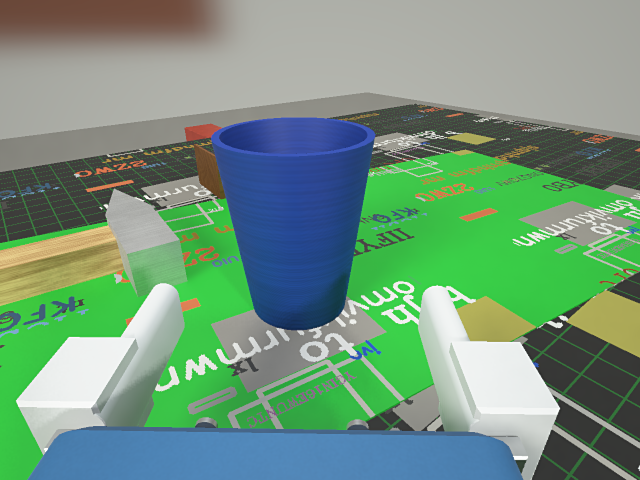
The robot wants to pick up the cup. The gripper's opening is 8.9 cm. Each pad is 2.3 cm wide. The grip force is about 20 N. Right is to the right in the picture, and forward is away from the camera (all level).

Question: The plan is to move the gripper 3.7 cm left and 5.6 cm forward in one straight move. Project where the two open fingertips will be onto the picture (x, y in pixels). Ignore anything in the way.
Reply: [142, 239] and [320, 240]

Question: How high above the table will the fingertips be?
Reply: 4.5 cm

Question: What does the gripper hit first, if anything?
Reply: The cup
